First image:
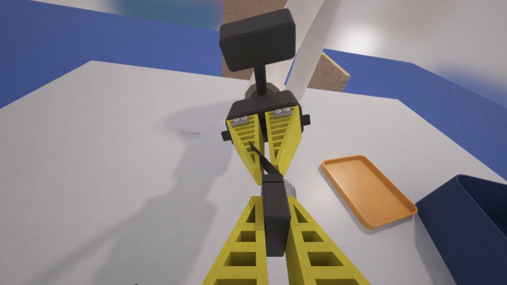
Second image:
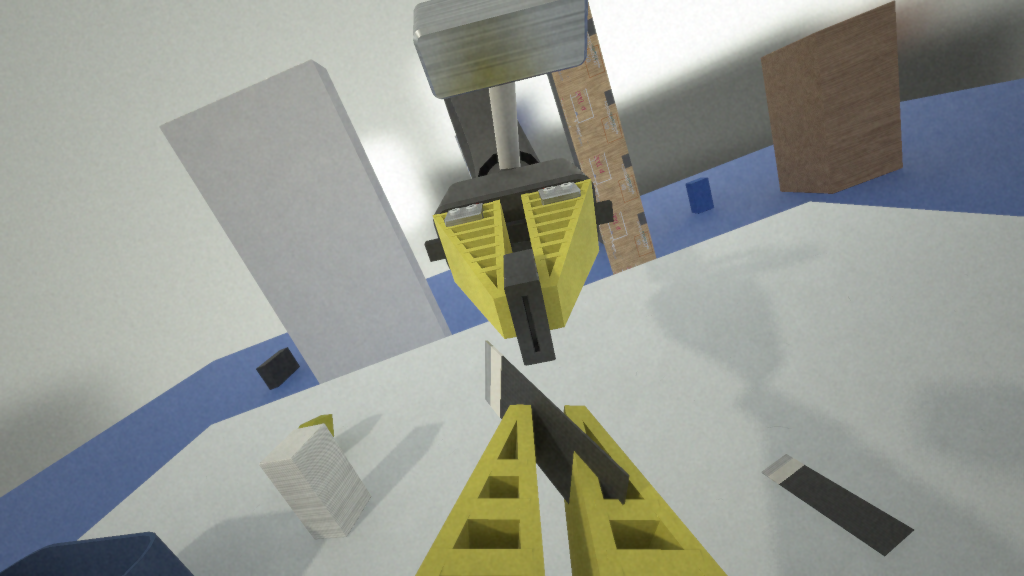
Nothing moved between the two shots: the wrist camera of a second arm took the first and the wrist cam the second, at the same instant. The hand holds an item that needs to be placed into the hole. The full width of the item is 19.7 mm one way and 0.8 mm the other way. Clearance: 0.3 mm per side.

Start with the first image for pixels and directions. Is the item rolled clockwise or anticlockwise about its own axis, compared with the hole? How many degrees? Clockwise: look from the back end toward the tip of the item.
16.6 degrees clockwise

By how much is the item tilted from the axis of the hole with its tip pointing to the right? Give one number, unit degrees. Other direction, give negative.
27.4

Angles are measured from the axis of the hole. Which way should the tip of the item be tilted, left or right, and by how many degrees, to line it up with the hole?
Left, 27.4 degrees

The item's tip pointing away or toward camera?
away

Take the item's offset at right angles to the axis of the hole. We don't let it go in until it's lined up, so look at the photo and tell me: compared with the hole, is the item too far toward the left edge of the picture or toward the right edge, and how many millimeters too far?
Toward the right edge, 13.6 mm

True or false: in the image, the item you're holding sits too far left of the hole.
False

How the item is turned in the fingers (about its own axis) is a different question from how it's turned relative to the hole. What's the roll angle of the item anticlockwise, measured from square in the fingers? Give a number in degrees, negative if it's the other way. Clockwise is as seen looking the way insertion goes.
-0.3

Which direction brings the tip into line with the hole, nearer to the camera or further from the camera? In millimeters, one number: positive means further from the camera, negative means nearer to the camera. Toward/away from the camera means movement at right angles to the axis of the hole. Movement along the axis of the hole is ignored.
-11.9
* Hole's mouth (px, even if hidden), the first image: [270, 195]
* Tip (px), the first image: [295, 197]
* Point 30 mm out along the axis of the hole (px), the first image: [266, 160]
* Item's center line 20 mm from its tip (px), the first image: [276, 176]
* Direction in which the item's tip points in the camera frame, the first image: [0.48, 0.49, -0.73]
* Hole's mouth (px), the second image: [531, 325]
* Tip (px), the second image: [486, 370]
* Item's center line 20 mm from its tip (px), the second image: [520, 408]
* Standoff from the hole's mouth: 5.8 mm
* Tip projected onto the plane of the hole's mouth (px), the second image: [486, 357]
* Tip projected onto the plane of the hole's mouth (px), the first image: [298, 205]

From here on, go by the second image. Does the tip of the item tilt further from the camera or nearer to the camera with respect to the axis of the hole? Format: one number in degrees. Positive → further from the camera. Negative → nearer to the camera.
7.8

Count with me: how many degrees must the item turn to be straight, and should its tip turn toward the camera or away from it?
7.8 degrees, toward the camera.
